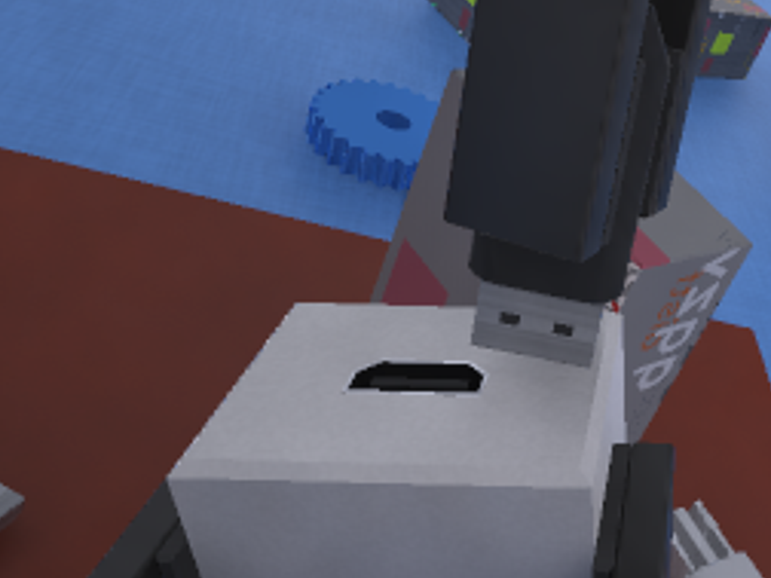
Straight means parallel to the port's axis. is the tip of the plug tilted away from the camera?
no
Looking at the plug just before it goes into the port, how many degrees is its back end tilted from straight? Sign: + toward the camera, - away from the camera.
-9°
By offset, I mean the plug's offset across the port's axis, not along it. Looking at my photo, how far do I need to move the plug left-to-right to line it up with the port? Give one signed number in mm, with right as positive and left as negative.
-13.2 mm
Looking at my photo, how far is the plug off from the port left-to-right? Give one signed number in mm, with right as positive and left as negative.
+13.2 mm
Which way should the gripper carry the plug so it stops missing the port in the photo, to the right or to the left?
It should carry it to the left.
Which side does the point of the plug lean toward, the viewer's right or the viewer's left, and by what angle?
The viewer's left, 14°
